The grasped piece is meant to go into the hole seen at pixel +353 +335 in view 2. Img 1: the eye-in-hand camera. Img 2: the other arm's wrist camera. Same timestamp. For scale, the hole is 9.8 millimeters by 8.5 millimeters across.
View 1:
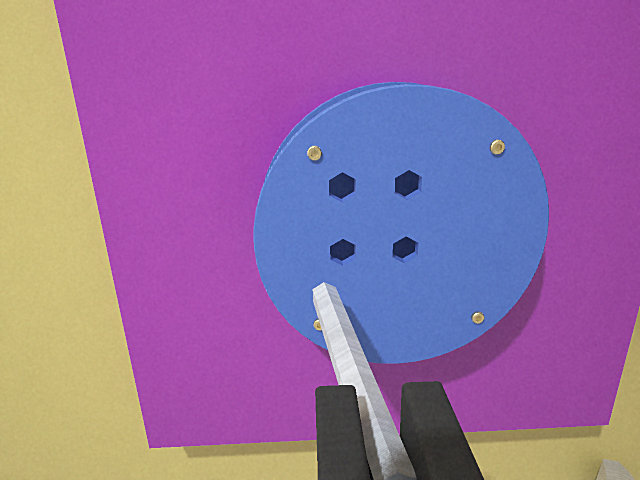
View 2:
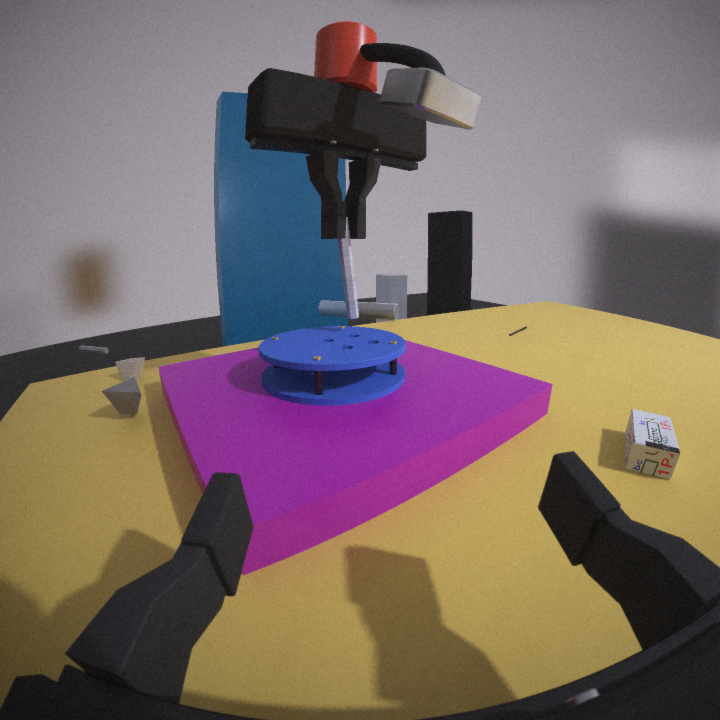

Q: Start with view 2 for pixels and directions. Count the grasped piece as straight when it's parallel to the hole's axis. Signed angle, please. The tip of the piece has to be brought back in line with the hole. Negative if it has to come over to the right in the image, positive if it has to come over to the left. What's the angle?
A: 6°
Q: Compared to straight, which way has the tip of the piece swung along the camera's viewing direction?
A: Away from the camera
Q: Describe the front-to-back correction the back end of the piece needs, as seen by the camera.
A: Leaning away from the camera
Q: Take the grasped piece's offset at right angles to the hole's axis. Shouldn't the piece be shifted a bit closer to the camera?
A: Yes
